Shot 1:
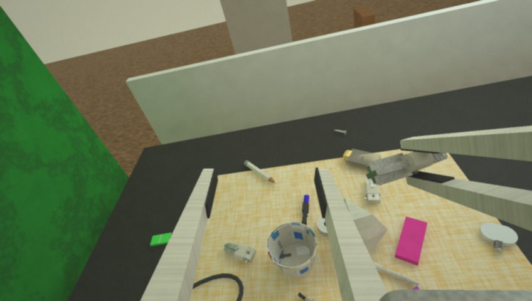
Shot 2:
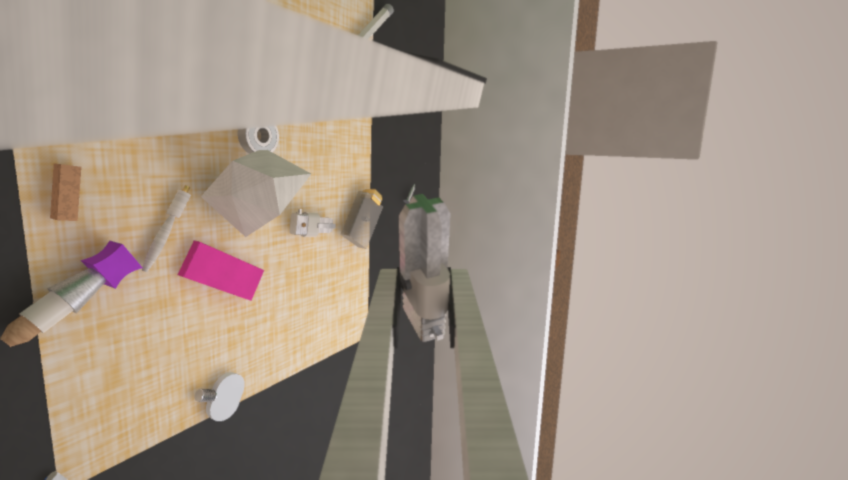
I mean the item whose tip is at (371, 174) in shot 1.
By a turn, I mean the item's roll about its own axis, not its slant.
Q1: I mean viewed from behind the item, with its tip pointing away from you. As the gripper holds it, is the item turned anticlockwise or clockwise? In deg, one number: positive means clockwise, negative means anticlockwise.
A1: 23.0
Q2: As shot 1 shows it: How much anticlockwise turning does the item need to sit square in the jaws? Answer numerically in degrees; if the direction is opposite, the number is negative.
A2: -23.0
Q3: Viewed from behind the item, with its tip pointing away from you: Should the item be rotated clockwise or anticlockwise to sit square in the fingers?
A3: Anticlockwise
